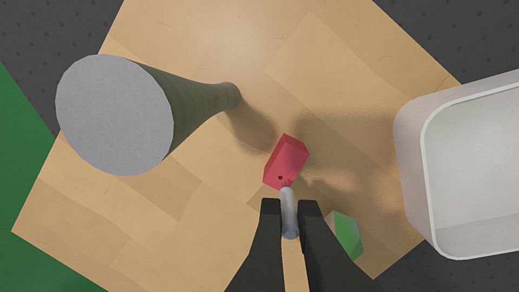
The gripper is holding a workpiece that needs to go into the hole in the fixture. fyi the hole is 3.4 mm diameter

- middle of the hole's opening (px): (280, 177)
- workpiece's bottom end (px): (284, 180)
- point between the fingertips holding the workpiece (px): (288, 210)
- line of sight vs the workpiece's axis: 25°
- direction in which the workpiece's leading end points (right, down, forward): [0.07, -0.26, 0.96]
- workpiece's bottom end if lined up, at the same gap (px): (280, 184)
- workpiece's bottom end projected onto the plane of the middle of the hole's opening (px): (284, 174)
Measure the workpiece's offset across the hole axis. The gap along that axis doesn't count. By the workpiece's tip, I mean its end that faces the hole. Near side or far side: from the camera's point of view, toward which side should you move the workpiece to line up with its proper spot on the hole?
Far side
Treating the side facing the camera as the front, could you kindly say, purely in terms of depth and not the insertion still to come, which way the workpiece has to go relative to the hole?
Toward the back
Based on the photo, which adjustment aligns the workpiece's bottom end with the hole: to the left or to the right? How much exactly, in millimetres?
left, 3.1 mm
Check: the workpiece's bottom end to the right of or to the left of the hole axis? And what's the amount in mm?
right, 3.1 mm
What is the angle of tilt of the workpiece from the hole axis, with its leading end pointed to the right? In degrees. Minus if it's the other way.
0
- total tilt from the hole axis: 0°
